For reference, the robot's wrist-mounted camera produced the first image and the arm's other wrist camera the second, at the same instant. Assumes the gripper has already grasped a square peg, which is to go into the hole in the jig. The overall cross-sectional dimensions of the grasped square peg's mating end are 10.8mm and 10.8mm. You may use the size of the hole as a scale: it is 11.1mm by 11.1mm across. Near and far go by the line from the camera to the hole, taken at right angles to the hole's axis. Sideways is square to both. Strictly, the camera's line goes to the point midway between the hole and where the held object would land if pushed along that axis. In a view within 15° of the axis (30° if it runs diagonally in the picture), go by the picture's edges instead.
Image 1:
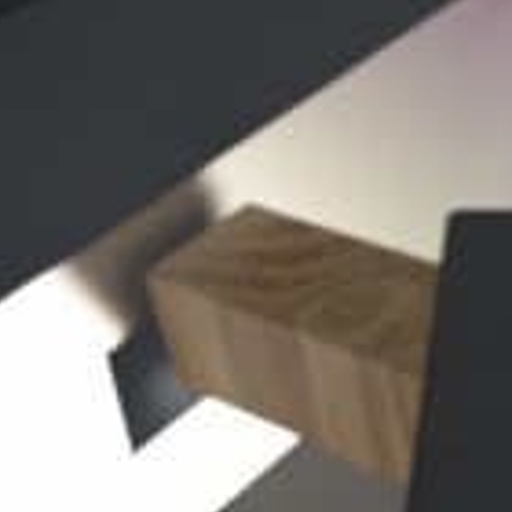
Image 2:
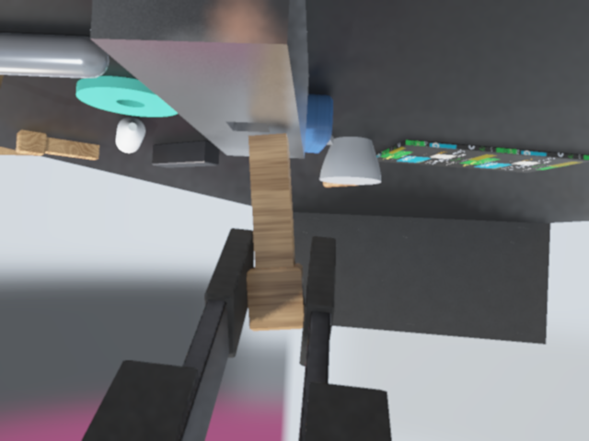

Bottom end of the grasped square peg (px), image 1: (214, 293)
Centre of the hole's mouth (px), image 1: (170, 366)
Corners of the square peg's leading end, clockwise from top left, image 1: (144, 274), (247, 200), (278, 311), (180, 387)
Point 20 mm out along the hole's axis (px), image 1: (359, 466)
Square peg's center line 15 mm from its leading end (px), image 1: (354, 346)
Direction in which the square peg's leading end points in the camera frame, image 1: [-0.80, -0.19, 0.57]
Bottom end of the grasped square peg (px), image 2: (269, 138)
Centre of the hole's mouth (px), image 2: (248, 127)
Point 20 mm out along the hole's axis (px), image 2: (244, 196)
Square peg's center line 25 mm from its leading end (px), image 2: (273, 223)
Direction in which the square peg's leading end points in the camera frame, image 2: [-0.05, -1.00, 0.02]
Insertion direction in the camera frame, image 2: [0.05, -1.00, 0.02]
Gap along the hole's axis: 2.2 mm
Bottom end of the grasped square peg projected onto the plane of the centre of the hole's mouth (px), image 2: (269, 131)
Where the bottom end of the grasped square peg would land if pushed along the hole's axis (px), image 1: (195, 284)

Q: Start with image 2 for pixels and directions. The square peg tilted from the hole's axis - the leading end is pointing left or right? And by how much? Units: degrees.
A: 6° left

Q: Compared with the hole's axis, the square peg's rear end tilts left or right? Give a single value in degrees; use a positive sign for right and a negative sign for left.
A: +6

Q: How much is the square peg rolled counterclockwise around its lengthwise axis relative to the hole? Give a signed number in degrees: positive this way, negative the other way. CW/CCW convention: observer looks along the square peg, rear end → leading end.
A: 0

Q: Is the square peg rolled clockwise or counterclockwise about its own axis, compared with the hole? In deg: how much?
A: 0°

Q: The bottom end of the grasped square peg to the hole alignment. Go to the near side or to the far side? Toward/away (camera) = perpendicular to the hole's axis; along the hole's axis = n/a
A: Near side

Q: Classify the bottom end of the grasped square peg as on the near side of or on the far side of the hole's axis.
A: Far side

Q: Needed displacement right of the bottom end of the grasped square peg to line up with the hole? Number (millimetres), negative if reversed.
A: -6.1

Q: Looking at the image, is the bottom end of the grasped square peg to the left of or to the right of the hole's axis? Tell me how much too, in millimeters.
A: 6.1 mm right
